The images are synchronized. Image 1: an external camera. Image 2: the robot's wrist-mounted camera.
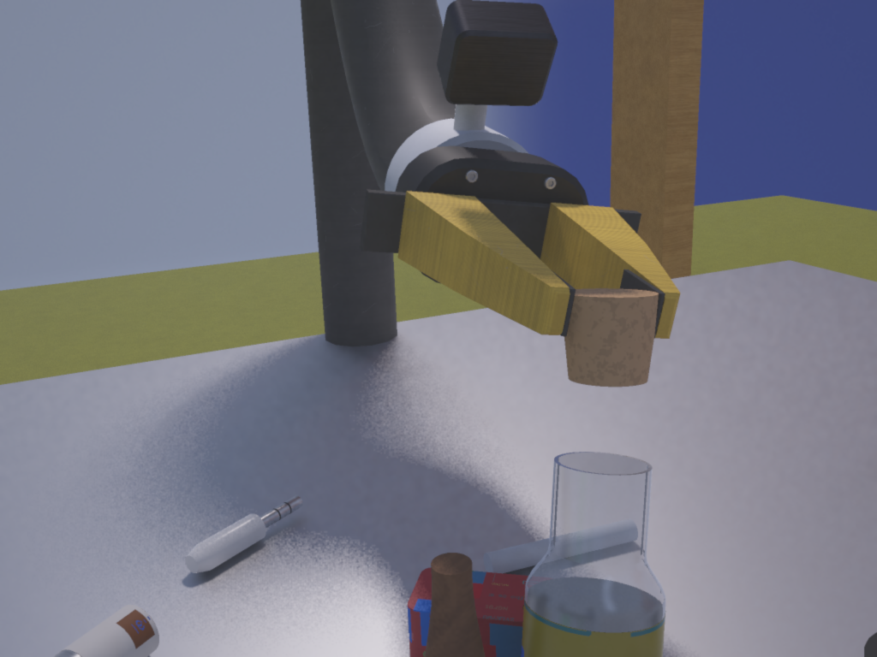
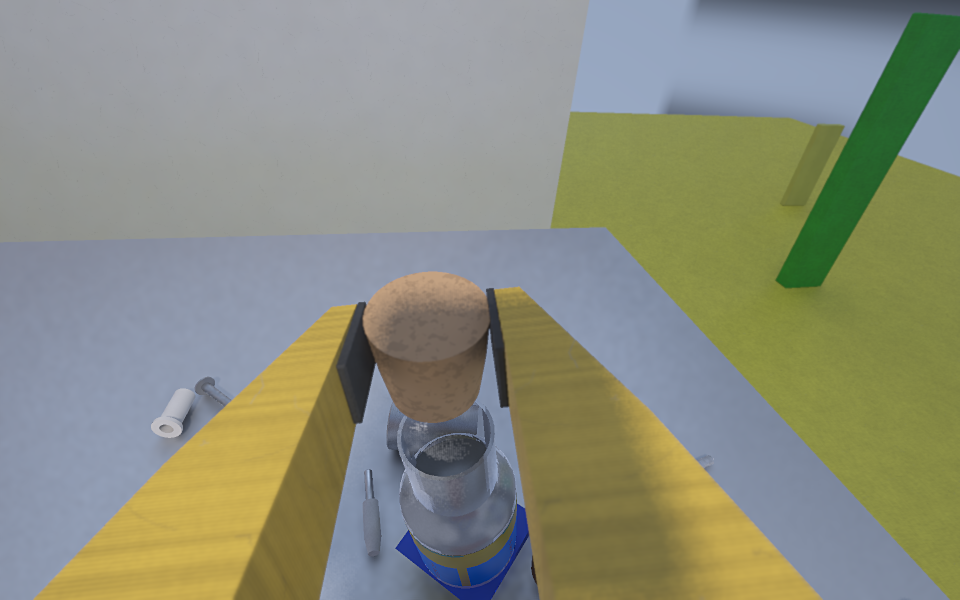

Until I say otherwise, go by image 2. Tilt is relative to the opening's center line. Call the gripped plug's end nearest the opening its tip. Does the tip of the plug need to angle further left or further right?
Further right
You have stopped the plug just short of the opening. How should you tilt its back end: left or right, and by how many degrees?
Left, 3°
